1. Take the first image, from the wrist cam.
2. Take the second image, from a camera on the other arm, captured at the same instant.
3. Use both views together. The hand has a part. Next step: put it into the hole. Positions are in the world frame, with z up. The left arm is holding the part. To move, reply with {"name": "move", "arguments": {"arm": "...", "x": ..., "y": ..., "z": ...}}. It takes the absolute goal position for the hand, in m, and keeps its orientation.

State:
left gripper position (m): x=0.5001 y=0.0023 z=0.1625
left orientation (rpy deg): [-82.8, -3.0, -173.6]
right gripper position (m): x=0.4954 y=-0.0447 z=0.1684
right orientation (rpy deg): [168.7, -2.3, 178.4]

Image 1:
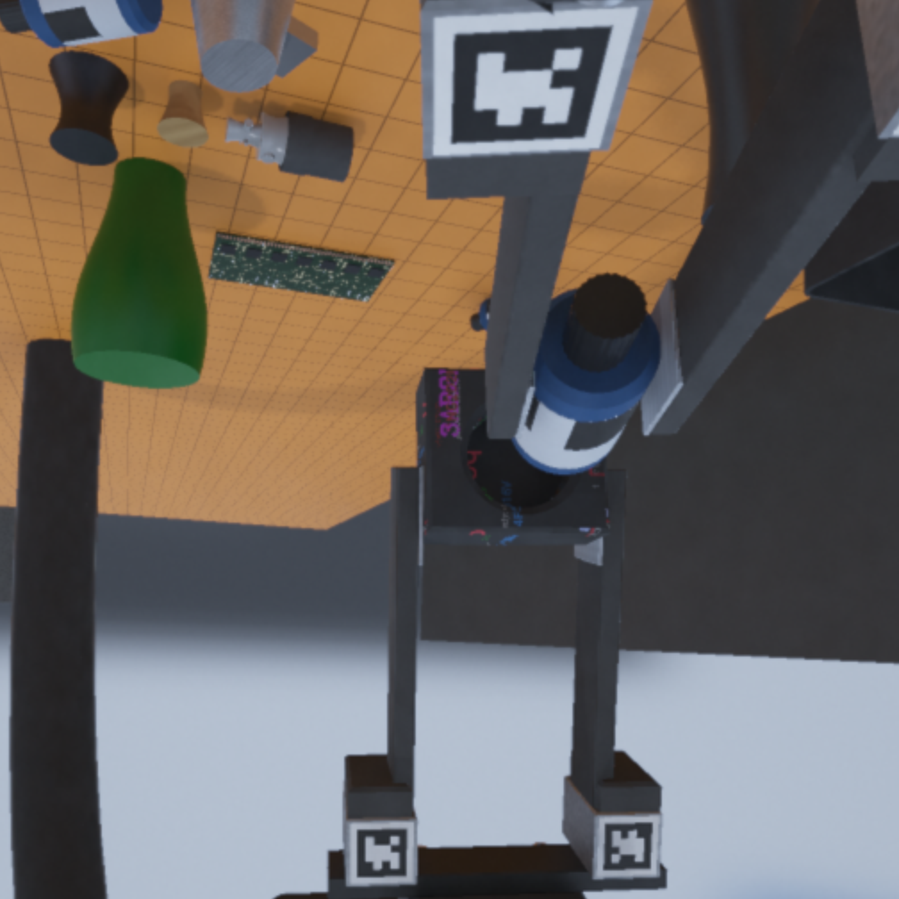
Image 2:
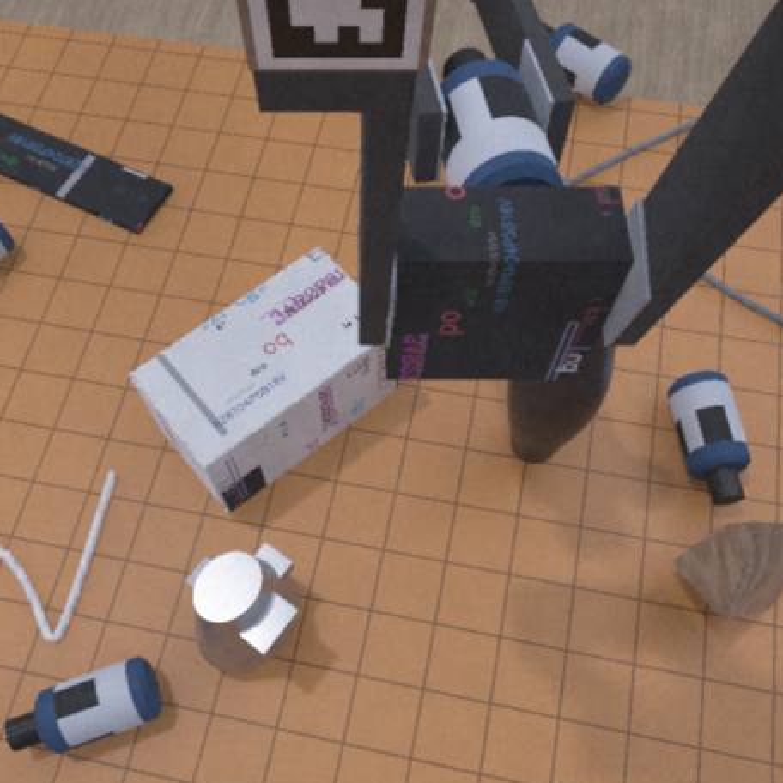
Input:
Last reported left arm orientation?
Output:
[-82.8, -3.0, -173.6]
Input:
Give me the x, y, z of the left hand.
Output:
x=0.5001 y=0.0023 z=0.1625
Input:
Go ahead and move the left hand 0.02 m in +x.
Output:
{"name": "move", "arguments": {"arm": "left", "x": 0.5201, "y": 0.0023, "z": 0.1625}}
